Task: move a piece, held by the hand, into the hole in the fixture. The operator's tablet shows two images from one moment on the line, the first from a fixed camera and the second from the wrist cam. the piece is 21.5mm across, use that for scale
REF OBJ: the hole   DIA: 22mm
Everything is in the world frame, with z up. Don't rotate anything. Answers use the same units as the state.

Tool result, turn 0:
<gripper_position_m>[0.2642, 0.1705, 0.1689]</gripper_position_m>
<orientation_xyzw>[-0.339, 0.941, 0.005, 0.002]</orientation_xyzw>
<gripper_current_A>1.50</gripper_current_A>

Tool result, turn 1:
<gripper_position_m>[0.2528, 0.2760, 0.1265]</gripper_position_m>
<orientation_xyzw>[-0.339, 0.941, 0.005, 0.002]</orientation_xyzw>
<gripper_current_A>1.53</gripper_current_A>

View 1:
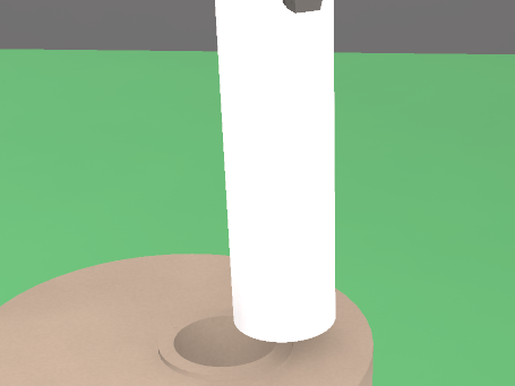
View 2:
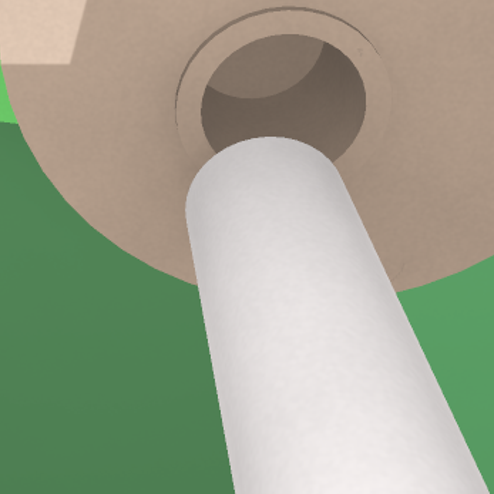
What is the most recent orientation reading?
[-0.339, 0.941, 0.005, 0.002]
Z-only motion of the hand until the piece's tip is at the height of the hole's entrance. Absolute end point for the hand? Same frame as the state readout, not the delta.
[0.2528, 0.2760, 0.1224]
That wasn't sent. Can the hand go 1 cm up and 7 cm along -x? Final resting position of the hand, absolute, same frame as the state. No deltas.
[0.1828, 0.2760, 0.1365]
